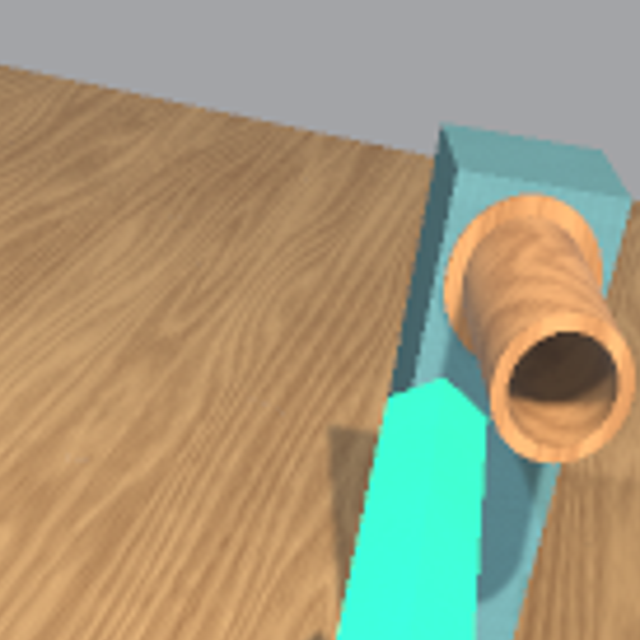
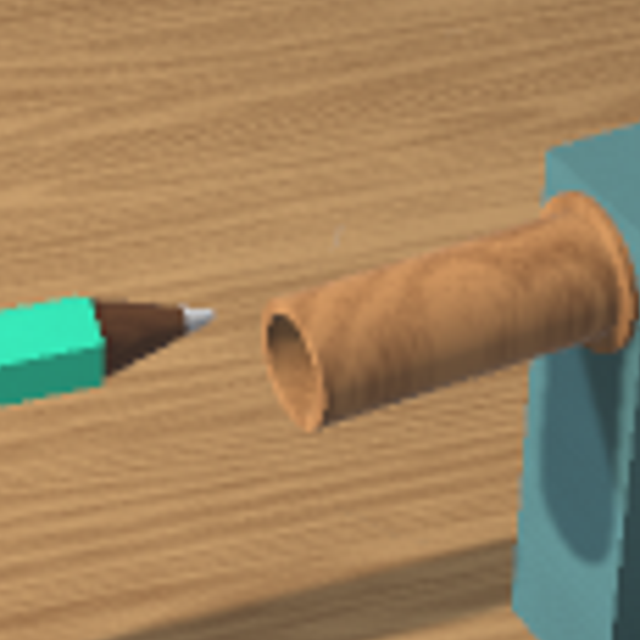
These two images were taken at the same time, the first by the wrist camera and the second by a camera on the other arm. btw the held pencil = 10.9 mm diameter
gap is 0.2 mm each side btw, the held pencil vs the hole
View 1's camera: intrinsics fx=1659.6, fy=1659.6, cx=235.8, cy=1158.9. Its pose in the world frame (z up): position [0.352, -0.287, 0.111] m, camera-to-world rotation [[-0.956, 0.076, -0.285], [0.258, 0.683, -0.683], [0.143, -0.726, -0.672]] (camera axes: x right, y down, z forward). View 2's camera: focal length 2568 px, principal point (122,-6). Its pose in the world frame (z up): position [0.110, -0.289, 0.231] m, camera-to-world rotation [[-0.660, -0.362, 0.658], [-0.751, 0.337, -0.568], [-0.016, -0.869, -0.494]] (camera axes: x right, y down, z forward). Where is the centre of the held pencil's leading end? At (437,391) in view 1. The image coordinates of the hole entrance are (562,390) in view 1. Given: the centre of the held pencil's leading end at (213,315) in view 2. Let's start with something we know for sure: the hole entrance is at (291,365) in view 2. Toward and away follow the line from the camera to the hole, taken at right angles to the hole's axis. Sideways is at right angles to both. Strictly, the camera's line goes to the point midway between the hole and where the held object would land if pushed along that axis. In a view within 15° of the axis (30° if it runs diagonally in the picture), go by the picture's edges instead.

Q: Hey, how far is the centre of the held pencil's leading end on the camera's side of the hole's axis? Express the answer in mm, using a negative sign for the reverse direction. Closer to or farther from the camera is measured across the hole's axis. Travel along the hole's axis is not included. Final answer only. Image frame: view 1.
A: 5.7
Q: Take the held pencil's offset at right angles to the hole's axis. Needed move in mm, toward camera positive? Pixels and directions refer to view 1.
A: -5.7 mm
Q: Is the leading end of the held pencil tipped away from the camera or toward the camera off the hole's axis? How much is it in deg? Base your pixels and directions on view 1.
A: Away, 4.2°
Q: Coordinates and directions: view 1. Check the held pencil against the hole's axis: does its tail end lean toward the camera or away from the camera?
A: Toward
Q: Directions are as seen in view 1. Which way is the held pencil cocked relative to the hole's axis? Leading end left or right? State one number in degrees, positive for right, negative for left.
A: 5.3
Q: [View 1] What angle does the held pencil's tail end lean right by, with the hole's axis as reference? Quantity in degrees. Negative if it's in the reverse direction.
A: -5.3
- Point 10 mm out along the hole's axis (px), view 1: (575,425)
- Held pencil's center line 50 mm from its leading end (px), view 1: (410,584)
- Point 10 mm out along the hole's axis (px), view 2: (209,390)
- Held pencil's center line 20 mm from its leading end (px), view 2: (42,349)
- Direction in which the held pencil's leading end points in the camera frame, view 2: [0.95, -0.16, 0.27]
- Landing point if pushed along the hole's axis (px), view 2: (236,308)
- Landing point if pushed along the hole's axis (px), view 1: (435,382)
